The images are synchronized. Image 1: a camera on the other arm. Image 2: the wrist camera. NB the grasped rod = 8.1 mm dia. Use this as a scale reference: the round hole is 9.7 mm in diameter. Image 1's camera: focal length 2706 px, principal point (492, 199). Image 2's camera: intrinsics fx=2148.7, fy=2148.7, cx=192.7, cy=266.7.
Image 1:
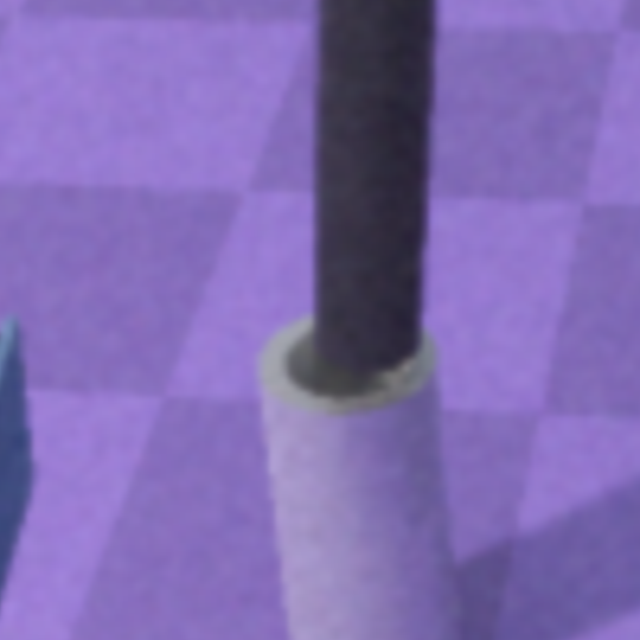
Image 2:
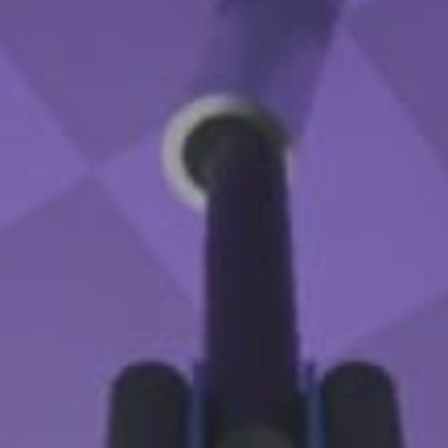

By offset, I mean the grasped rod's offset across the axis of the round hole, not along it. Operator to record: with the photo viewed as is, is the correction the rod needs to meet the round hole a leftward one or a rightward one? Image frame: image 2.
Leftward
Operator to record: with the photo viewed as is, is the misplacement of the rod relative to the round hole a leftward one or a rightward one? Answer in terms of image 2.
Rightward
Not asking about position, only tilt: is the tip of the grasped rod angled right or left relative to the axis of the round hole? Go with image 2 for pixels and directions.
left
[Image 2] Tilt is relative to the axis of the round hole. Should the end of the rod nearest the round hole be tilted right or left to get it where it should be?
right
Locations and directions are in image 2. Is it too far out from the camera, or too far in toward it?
Too far in toward the camera, 0.8 mm.
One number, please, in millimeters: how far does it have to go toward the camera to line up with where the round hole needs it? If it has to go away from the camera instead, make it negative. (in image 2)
-0.8 mm
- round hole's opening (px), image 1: (348, 359)
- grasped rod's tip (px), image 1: (367, 342)
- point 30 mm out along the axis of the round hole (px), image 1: (314, 6)
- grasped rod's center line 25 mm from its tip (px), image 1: (375, 69)
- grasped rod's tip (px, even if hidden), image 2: (246, 166)
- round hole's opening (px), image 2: (228, 157)
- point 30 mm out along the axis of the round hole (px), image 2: (179, 291)
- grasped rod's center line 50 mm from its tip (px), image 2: (253, 428)
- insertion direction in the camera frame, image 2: [0.16, -0.44, 0.88]
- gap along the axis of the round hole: 2.4 mm
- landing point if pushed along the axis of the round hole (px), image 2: (249, 157)
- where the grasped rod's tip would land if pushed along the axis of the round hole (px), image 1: (369, 369)
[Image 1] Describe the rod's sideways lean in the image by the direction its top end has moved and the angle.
Right, 5°
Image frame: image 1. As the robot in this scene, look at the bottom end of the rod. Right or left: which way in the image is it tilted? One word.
left
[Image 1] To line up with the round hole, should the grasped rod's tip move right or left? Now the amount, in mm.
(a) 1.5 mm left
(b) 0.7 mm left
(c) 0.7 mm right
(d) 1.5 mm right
a
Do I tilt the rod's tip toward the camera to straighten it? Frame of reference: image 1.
Yes.
